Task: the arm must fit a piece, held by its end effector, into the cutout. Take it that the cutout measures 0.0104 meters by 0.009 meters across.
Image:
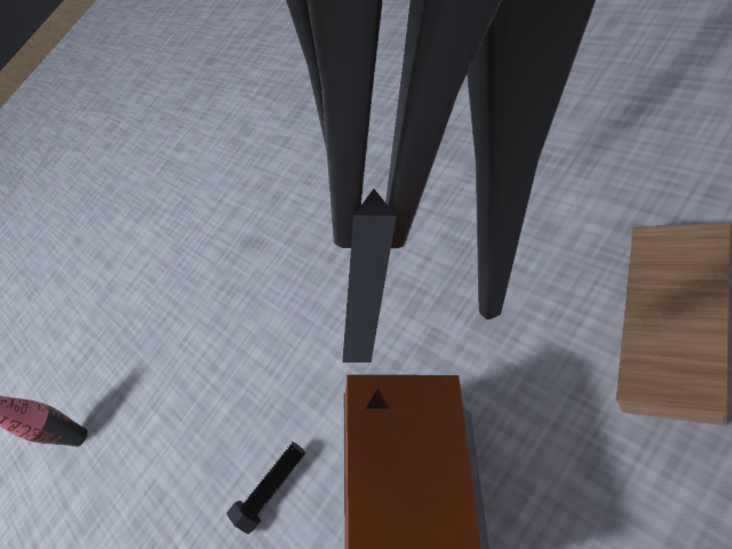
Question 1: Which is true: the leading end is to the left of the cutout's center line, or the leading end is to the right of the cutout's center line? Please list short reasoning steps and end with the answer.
Leading end at [356, 354], cutout at [378, 401]
Gap along the axis ≈ 35.4 mm
Pushed straight in, it lands at [351, 394]
Its miss has a component of 27.1 px left
Scale that way ≈ 2.53 px/mm
Offset = 27.1 / 2.53 = 10.7 mm
Answer: Left
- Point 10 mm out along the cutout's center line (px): [380, 391]
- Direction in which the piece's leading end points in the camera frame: [-0.05, 0.56, 0.83]
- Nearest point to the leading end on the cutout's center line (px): [386, 362]
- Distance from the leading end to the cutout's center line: 10.8 mm
